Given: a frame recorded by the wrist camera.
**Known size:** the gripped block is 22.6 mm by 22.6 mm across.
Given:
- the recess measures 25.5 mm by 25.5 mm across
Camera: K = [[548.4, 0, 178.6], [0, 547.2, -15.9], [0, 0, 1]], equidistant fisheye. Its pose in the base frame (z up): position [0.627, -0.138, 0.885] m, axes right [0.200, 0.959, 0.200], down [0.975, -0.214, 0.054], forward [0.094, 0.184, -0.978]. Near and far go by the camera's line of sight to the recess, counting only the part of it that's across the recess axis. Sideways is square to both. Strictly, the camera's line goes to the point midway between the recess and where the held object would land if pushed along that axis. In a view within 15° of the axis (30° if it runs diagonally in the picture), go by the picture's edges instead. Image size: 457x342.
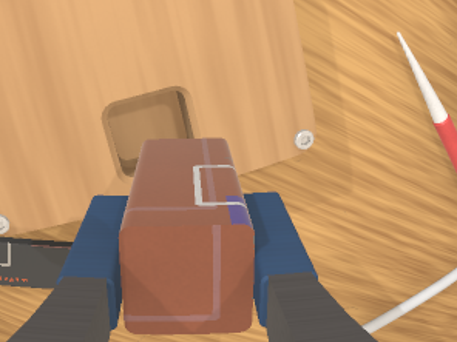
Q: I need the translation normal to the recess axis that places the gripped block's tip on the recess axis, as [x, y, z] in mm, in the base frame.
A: [-2.0, -3.0, 0.0]

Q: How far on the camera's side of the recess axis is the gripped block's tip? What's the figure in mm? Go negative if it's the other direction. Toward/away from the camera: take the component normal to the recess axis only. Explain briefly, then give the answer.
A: Leading end at (185, 178), recess at (154, 136)
Gap along the axis ≈ 32.2 mm
Pushed straight in, it lands at (164, 140)
Its miss has a component of 7.6 px further from the camera
Scale that way ≈ 2.89 px/mm
Offset = 7.6 / 2.89 = 2.6 mm
Answer: -2.6

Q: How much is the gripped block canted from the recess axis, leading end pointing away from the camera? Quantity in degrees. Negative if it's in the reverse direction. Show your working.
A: Leading end at (185, 178)
50 mm back along its center line: (187, 269)
If it were straight, that would be at (243, 280)
The difference has a component of 30.8 px nearer to the camera
At about 4.26 px/mm, that's 30.8 / 4.26 = 7.2 mm
Its tail end leans asin(7.2 / 50) = 8° that way, so its leading end points further from the camera
Answer: 8

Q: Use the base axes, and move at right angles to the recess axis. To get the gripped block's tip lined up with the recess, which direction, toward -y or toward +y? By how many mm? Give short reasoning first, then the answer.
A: Move to the right ≈ -2.4 mm, along [-0.23, 0.97, 0.00]
Move further from the camera ≈ -2.6 mm, along [0.97, 0.23, 0.00]
y: -2.4 × 0.97 + -2.6 × 0.23 = -2.9 mm
Answer: -y, 2.9 mm

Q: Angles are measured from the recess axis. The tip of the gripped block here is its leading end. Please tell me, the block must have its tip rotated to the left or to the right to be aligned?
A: To the left.

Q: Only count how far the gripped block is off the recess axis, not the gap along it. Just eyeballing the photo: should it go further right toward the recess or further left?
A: It should go further left.

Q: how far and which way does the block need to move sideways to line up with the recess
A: 2.4 mm left

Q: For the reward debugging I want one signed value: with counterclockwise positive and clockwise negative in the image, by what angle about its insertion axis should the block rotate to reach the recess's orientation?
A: 12°

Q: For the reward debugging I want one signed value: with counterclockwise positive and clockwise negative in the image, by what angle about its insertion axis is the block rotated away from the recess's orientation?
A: -12°

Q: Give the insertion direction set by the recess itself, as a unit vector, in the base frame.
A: [0.00, 0.00, -1.00]

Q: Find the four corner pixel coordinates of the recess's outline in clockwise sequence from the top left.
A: (105, 110), (183, 89), (200, 160), (125, 182)

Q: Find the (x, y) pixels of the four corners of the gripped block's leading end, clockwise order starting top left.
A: (141, 139), (228, 137), (228, 216), (144, 217)

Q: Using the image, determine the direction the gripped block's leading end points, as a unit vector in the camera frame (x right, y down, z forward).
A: [0.01, 0.01, 1.00]

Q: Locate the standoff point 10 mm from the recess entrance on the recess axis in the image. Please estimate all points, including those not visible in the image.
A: (159, 147)
